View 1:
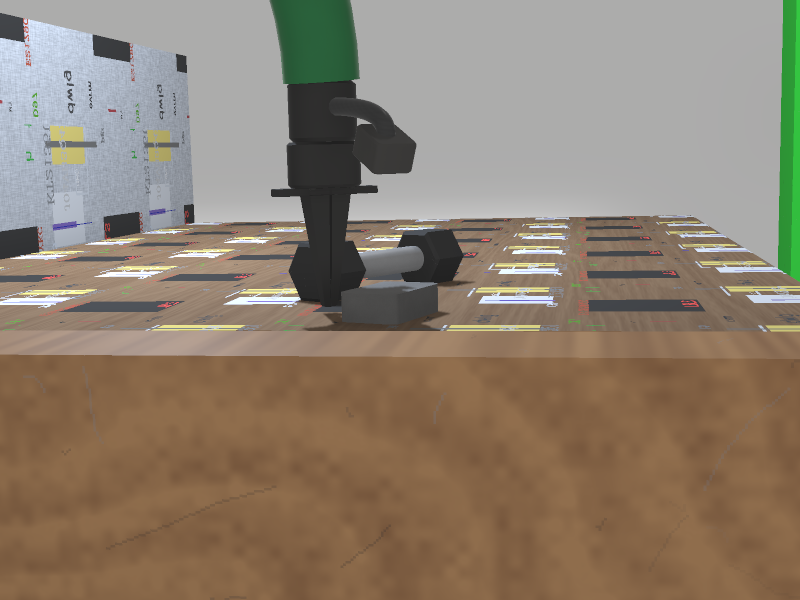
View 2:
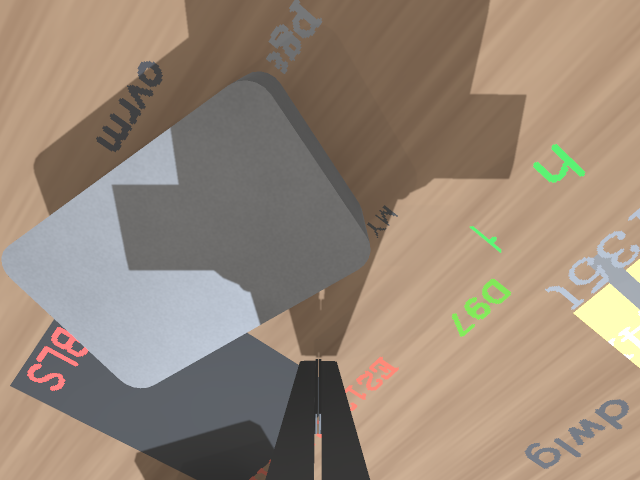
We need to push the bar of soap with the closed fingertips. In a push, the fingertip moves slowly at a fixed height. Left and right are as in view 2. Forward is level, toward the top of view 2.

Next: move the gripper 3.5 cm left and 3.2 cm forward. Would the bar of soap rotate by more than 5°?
Yes

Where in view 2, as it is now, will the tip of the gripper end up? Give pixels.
(195, 279)
